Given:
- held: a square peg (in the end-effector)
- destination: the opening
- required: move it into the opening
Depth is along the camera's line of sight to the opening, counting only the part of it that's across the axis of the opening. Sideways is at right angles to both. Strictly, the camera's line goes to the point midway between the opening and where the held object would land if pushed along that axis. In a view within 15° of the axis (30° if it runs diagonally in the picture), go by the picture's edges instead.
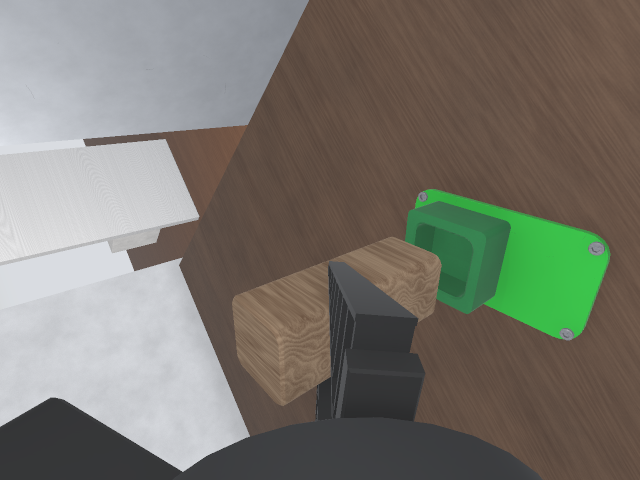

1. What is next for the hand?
It's lined up and straight, so guide it straight in.
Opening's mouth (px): [438, 260]
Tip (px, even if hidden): [410, 274]
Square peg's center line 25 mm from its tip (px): [377, 290]
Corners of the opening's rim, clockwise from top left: [416, 221], [473, 241], [461, 301], [409, 275]
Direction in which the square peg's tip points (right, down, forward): [0.76, -0.26, 0.59]
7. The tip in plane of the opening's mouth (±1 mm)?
No
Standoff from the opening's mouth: 24.4 mm
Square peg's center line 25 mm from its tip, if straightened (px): [377, 290]
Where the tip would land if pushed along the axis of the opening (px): [438, 260]
